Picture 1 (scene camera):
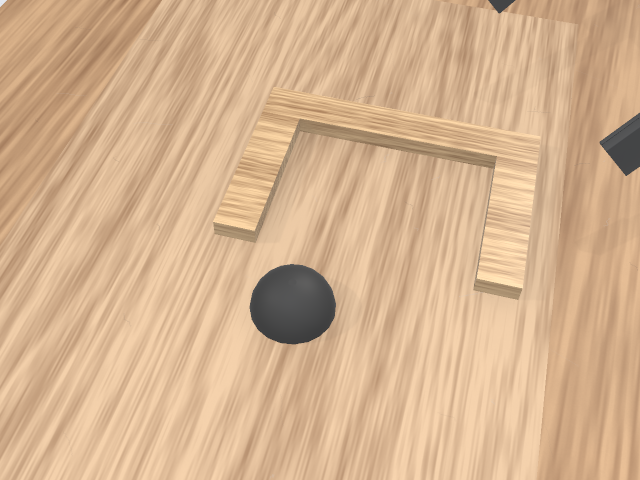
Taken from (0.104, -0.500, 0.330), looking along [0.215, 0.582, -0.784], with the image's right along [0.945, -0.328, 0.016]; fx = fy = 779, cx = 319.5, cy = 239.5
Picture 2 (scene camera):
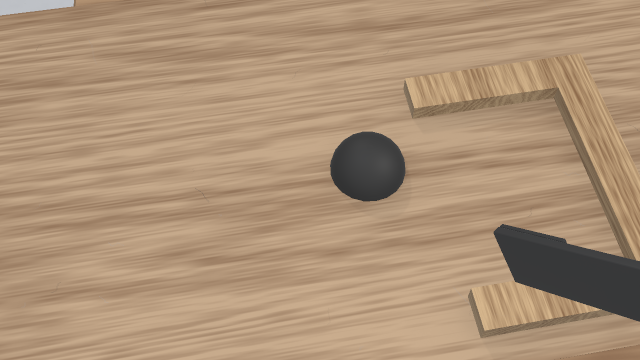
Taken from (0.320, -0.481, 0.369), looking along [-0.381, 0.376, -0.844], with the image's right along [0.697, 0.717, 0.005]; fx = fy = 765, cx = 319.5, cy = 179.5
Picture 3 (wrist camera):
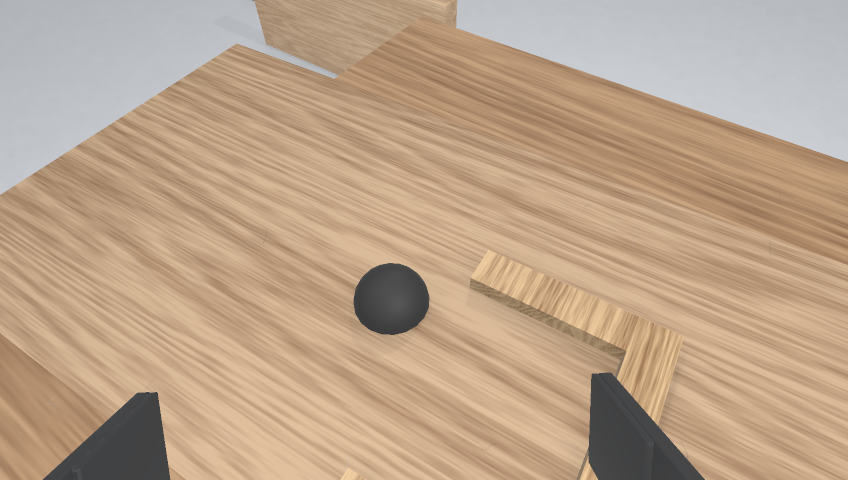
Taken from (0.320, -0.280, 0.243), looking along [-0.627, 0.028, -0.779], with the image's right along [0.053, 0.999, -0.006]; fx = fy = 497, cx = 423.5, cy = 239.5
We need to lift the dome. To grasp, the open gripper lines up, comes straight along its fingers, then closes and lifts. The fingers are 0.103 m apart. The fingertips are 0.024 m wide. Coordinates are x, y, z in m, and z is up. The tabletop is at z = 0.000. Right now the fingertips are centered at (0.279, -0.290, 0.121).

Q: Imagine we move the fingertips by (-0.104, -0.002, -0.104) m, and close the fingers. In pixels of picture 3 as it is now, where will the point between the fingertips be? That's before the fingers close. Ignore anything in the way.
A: (390, 295)

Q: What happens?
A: It slips out of the fingers as they lift.
